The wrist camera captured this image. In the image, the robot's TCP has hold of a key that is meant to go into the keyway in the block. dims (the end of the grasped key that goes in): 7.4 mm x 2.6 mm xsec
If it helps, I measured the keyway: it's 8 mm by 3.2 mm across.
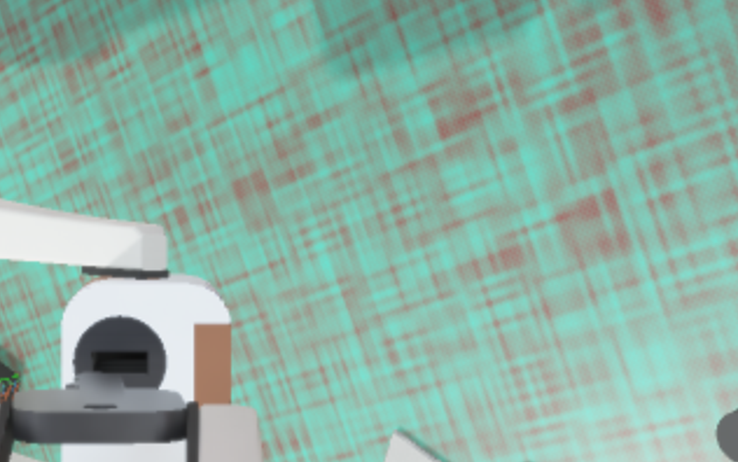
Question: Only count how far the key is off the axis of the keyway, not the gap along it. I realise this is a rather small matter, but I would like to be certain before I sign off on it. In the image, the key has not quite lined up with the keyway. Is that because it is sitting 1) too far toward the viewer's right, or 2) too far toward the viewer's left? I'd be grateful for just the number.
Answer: 2
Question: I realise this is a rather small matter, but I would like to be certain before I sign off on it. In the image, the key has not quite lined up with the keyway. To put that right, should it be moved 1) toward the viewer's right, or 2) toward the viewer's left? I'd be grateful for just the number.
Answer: 1
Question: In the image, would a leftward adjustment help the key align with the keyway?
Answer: No
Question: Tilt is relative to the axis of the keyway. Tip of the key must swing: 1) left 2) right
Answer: 2
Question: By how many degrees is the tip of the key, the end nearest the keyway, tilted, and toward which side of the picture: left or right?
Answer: 3.8° to the left
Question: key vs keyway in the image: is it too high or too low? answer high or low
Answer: low
